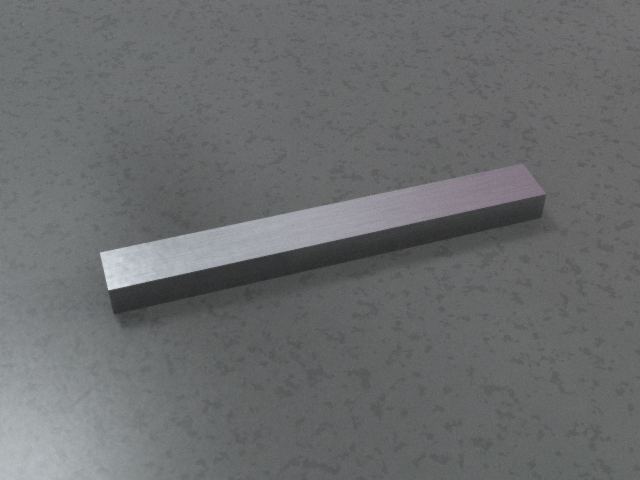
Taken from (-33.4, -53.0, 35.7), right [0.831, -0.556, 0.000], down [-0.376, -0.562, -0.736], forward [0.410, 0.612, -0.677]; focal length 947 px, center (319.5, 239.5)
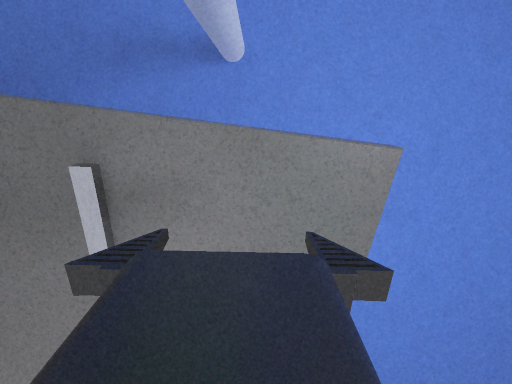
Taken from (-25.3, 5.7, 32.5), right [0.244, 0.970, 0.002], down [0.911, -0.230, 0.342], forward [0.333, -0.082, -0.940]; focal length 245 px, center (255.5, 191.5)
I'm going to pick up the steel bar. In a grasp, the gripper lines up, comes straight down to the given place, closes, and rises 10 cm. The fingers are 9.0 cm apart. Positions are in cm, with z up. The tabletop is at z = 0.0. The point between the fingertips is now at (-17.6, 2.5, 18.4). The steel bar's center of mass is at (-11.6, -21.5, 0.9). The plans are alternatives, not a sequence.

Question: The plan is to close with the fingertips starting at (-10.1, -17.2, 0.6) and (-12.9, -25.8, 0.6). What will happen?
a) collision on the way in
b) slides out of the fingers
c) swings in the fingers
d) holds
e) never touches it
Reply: d

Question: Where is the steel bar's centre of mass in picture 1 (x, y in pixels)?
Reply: (330, 234)

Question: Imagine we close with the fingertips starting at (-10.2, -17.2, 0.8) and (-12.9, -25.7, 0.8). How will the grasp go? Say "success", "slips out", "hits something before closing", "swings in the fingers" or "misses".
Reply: success

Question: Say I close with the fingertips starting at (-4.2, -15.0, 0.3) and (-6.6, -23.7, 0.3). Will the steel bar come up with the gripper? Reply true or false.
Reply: false

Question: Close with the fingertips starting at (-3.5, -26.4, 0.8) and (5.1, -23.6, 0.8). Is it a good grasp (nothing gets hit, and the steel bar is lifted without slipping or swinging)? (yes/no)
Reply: no

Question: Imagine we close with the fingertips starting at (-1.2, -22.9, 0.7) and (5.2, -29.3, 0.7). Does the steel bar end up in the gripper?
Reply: No.

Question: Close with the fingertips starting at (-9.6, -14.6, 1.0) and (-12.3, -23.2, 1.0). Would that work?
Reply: Yes.

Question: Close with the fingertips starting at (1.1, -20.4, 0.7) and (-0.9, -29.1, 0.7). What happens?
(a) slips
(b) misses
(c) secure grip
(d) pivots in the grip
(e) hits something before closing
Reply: d

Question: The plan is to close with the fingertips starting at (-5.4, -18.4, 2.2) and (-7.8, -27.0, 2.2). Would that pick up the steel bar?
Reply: No.

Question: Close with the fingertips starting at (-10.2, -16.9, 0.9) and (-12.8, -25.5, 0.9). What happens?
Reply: It's held firmly, and lifts cleanly.
